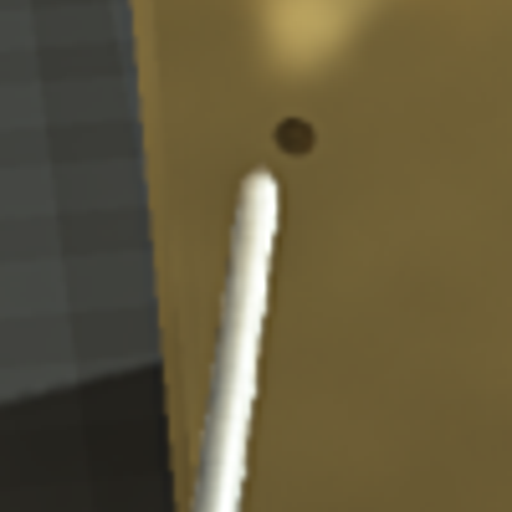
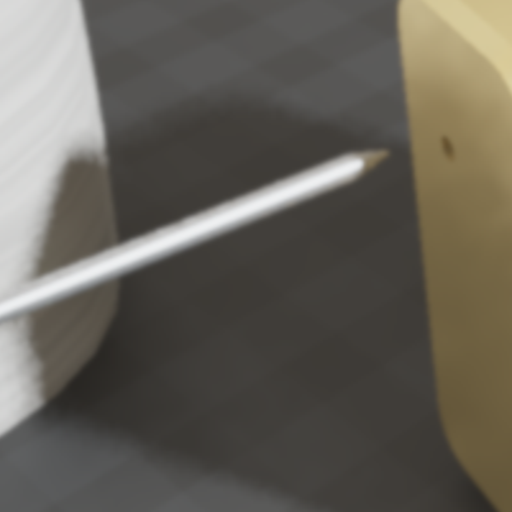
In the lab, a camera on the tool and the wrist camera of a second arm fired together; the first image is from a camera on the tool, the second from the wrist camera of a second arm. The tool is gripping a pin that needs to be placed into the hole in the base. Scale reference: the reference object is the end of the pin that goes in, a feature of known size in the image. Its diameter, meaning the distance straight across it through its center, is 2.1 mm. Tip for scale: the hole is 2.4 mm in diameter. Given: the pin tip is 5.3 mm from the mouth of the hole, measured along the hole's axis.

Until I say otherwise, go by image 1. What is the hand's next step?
Tilt the pin's back end 2° to the left, pivoting on its tip. Move the pin 1 mm to the right and 1 mm further from the camera. Then guide it straight in.
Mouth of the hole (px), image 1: (295, 137)
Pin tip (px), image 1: (262, 164)
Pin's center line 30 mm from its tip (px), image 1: (220, 466)
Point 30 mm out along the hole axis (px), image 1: (237, 411)
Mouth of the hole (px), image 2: (448, 149)
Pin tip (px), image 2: (387, 152)
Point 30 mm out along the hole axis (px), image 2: (117, 268)
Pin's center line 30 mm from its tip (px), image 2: (51, 288)
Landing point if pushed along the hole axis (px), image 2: (440, 133)
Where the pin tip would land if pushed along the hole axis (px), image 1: (271, 122)
